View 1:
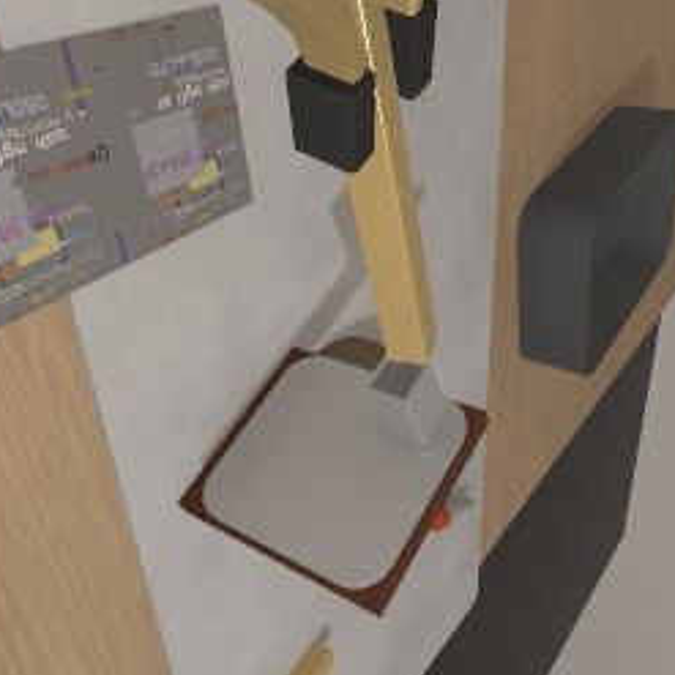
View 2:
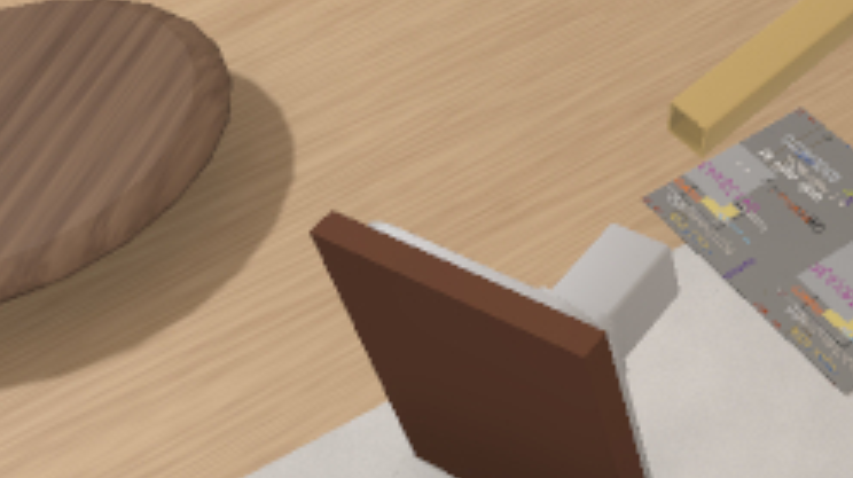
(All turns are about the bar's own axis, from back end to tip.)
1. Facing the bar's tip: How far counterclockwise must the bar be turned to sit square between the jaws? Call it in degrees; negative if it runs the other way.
16
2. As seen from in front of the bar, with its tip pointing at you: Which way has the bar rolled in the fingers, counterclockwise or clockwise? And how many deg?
clockwise, 16°
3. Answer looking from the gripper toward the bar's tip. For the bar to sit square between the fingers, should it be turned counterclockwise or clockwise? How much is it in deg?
clockwise, 16°
